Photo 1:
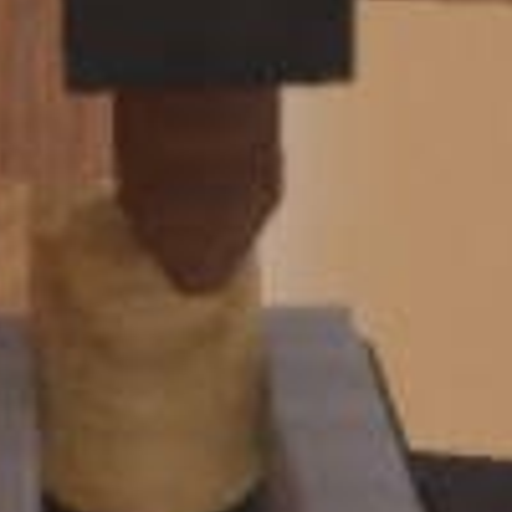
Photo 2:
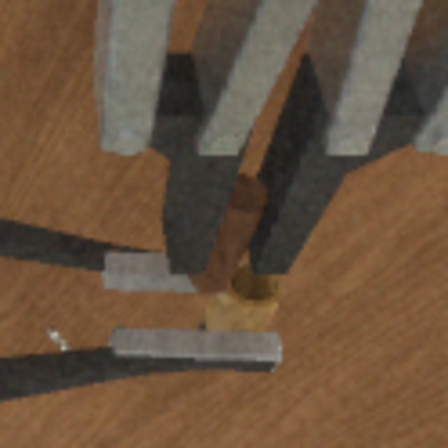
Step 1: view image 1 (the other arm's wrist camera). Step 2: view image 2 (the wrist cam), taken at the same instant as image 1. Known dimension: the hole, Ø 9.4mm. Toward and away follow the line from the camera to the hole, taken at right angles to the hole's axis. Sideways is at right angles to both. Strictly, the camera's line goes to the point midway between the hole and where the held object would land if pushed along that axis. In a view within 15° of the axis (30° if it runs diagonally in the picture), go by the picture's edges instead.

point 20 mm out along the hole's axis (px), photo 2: (277, 223)
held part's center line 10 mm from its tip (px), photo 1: (197, 116)
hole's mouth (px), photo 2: (252, 280)
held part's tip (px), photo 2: (203, 289)
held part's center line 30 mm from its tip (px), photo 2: (240, 201)
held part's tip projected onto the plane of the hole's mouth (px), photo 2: (203, 290)
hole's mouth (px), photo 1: (143, 211)
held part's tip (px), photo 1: (200, 287)

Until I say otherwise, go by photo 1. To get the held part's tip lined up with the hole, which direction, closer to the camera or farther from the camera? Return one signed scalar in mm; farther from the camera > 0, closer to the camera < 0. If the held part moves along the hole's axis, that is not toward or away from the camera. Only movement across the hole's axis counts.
+10.9

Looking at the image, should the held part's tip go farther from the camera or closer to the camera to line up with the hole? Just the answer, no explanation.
farther
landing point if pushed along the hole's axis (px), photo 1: (200, 290)
